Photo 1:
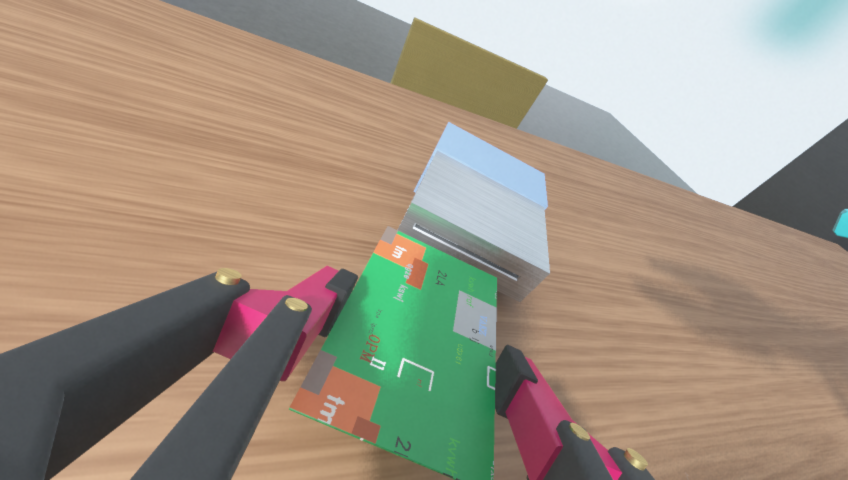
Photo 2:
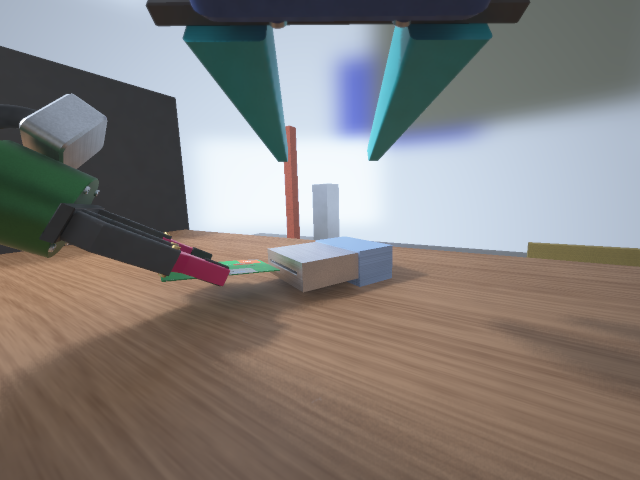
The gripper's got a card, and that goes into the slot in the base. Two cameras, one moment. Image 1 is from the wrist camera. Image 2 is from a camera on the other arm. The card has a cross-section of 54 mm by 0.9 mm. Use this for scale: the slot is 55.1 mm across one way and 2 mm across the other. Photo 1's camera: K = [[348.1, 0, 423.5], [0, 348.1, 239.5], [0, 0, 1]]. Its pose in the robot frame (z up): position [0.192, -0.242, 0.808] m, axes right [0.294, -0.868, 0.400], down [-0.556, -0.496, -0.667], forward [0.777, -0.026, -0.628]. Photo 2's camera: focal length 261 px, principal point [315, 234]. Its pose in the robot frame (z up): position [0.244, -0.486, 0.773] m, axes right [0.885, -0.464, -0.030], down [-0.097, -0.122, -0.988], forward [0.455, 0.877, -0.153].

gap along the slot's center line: 9.4 mm
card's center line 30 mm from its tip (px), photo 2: [235, 266]
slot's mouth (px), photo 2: [282, 266]
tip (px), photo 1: [442, 252]

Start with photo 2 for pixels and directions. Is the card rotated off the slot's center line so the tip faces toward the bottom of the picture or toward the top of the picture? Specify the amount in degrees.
down, 5°

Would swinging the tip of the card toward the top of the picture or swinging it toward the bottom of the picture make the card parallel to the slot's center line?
up
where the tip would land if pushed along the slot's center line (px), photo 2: [277, 262]

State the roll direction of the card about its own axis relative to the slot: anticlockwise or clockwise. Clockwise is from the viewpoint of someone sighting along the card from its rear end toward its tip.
anticlockwise

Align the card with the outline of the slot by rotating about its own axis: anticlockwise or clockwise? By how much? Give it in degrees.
clockwise, 2°

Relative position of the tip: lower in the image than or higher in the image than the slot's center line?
higher

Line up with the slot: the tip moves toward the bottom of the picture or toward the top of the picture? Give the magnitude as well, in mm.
down, 4.3 mm

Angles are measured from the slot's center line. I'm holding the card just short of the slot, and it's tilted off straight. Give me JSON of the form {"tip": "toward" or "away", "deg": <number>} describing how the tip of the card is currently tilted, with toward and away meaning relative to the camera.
{"tip": "away", "deg": 2}
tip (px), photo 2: [267, 264]
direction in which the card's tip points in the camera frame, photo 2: [0.84, -0.01, 0.54]
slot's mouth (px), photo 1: [467, 252]
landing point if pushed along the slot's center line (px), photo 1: [446, 240]
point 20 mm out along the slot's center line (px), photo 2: [261, 270]
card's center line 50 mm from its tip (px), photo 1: [421, 338]

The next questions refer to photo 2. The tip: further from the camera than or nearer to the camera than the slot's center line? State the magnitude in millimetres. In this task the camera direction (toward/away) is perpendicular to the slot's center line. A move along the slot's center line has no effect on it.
further, 10.9 mm

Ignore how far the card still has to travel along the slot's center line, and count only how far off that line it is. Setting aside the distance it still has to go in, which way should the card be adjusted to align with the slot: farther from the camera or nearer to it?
Nearer
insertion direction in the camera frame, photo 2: [0.84, -0.11, 0.53]
